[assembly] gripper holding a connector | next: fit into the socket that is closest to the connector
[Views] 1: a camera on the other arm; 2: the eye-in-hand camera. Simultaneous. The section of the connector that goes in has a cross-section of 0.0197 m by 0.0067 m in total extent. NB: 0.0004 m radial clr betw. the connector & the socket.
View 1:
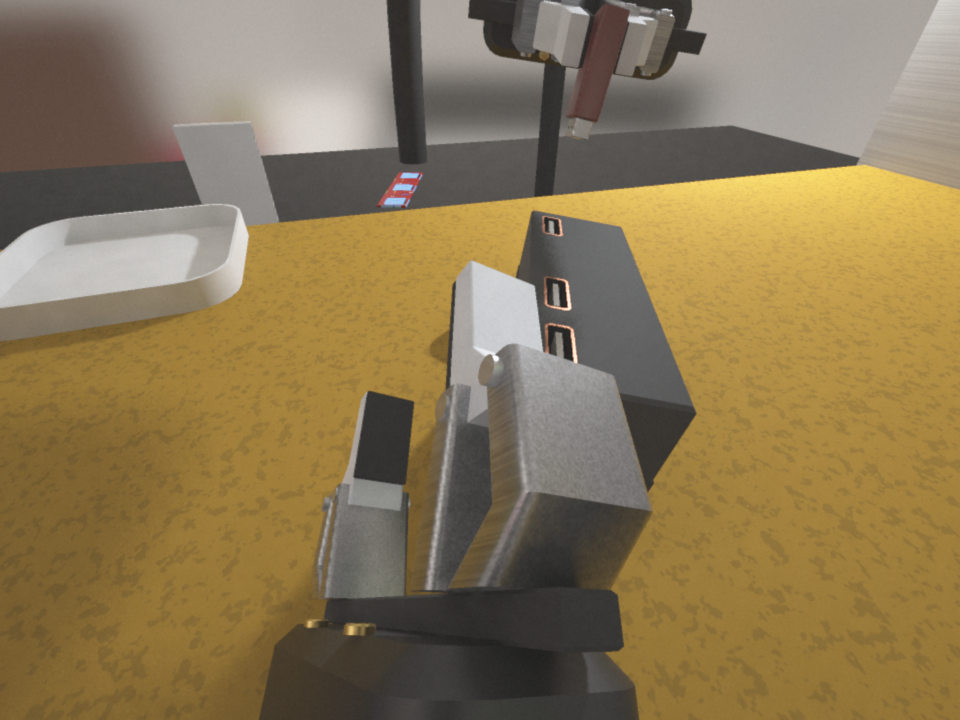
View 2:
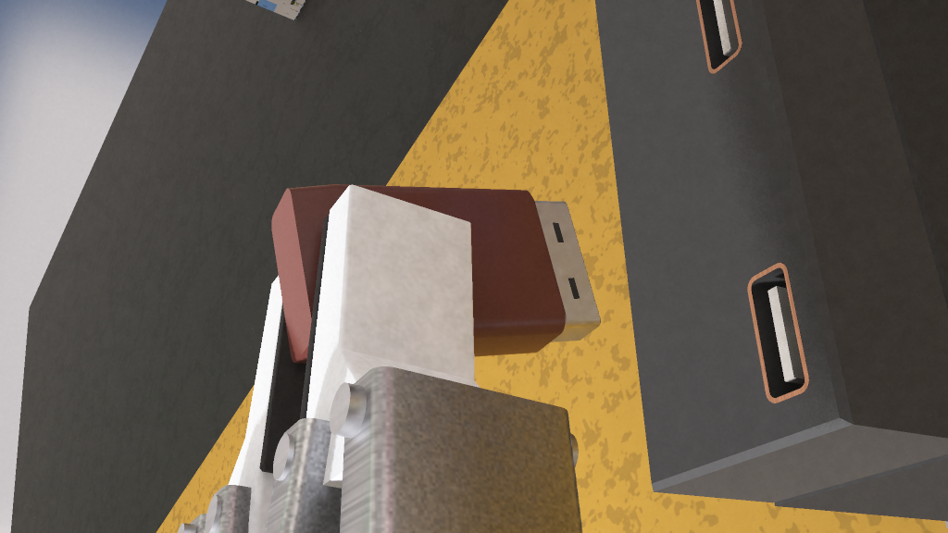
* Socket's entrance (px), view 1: (552, 225)
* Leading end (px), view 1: (575, 137)
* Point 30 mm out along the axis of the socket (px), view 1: (569, 158)
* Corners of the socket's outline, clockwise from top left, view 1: (543, 216), (558, 219), (560, 235), (544, 232)
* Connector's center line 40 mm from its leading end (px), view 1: (609, 19)
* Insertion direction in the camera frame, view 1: [-0.15, 0.77, 0.62]
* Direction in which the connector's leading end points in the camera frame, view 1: [-0.21, 0.86, 0.46]
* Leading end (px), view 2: (572, 270)
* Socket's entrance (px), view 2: (776, 332)
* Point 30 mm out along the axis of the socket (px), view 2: (625, 302)
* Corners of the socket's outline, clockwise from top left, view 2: (750, 283), (782, 265), (806, 386), (771, 400)
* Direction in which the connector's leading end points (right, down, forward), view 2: [0.88, -0.01, 0.47]
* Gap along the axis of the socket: 39.1 mm
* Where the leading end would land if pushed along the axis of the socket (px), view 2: (773, 312)
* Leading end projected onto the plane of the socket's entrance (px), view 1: (551, 228)
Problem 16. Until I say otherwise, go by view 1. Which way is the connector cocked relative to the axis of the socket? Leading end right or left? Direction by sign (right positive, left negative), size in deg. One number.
-1.5
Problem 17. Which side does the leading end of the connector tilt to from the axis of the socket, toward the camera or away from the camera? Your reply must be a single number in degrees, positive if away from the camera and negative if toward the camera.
-10.9
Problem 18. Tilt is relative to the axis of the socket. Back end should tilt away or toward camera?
toward
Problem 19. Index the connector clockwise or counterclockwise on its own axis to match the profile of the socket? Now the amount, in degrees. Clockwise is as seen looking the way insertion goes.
Clockwise, 2.3 deg
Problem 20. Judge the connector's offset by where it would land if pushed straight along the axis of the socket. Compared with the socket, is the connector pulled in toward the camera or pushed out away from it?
Pulled in
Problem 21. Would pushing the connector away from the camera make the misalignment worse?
No
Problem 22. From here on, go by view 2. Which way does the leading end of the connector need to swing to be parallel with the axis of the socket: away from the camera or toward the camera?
Toward
